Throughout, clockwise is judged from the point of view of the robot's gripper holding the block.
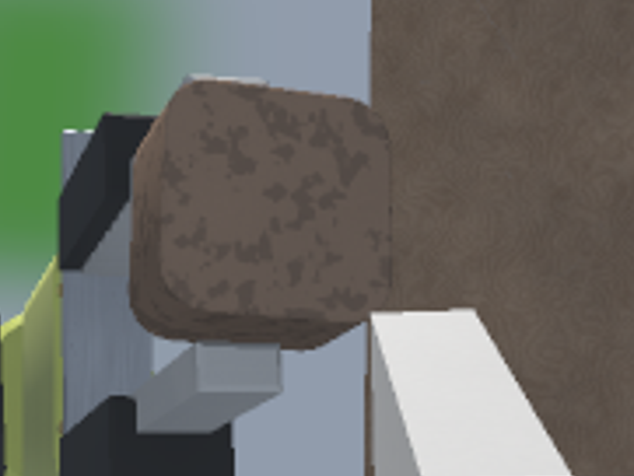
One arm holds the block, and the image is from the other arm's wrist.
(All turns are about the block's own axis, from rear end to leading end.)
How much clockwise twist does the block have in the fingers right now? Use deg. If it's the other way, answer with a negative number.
-4
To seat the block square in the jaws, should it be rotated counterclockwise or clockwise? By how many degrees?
4° clockwise
